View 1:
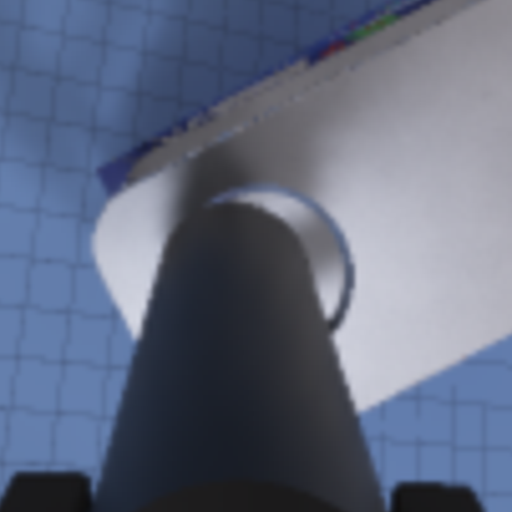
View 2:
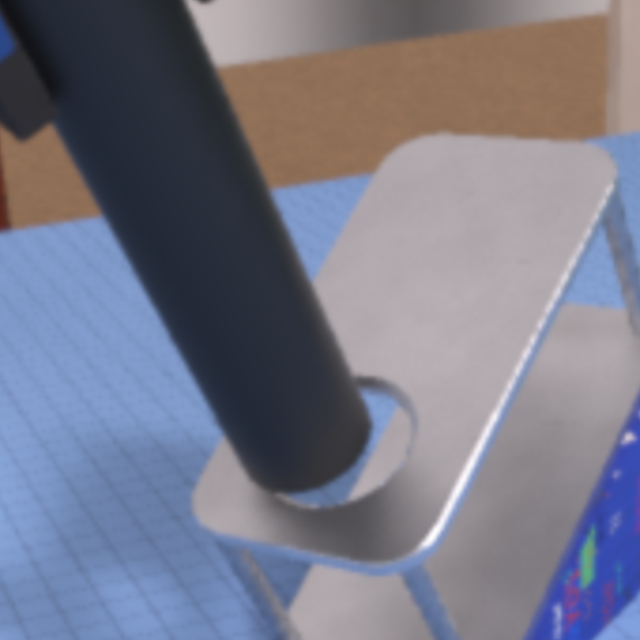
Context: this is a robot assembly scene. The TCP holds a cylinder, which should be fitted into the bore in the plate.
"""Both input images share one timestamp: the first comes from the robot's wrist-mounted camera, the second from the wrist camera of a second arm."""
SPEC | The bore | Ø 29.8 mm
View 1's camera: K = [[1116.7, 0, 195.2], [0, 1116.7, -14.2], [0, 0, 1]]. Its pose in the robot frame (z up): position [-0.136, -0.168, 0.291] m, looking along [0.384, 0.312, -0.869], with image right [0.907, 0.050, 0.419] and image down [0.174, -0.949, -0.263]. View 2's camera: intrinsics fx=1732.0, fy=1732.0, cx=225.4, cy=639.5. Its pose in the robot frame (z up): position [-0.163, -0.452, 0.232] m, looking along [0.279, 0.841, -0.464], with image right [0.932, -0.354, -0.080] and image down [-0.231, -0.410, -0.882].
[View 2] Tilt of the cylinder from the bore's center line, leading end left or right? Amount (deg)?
1 degree left

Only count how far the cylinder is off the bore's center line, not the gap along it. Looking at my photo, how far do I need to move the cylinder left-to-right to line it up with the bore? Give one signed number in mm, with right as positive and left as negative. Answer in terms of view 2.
+5 mm

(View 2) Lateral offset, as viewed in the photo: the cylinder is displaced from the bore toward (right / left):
Left

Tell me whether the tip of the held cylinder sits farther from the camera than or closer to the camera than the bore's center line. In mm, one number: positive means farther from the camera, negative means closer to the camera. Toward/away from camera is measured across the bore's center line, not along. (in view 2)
-1
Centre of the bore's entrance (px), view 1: [263, 276]
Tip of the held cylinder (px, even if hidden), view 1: [233, 275]
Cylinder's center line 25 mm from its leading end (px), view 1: [234, 312]
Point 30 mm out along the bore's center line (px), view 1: [266, 321]
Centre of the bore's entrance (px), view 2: [336, 440]
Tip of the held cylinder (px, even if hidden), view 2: [308, 445]
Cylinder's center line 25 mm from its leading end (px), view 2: [266, 360]
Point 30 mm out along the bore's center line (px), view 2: [285, 339]
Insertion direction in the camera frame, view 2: [0.36, 0.54, 0.76]
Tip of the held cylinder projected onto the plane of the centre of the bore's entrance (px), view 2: [313, 454]
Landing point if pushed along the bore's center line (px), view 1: [233, 271]

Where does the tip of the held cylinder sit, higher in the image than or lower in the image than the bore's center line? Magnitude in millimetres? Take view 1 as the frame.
1 mm higher
